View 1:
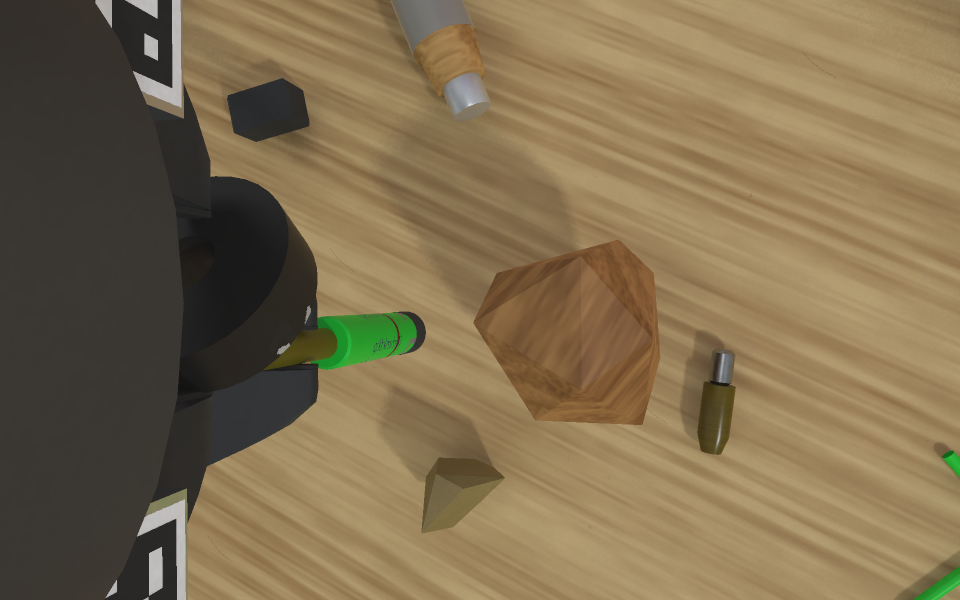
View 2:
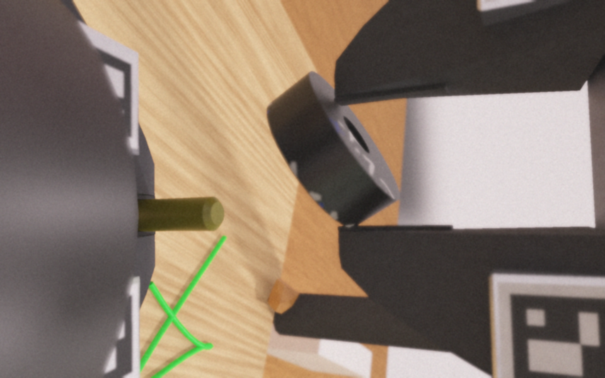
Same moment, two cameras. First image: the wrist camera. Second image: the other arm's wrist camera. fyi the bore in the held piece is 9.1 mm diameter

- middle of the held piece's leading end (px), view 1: (222, 300)
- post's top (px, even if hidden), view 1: (236, 355)
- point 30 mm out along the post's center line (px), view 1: (115, 371)
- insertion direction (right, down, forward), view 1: [0.23, 0.00, 0.97]
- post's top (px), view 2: (217, 213)
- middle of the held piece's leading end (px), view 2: (314, 164)
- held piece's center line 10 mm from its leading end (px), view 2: (353, 136)
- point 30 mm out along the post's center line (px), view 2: (358, 210)
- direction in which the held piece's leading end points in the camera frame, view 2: [-0.78, 0.54, 0.32]
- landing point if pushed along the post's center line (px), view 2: (240, 169)
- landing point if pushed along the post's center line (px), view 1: (281, 300)
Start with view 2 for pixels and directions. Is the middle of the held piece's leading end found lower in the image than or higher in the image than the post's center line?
higher
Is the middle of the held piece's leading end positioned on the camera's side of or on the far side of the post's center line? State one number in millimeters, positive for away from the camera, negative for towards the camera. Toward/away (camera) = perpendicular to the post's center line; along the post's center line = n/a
10
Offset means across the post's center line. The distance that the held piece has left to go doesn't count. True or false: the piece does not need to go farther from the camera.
True
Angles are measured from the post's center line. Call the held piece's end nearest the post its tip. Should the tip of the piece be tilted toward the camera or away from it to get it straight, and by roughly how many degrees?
Away from the camera, 3°
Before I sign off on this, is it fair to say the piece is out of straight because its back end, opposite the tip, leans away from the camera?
Yes
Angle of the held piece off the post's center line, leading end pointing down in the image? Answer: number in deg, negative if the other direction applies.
30
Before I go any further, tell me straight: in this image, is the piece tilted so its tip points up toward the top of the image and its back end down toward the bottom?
No
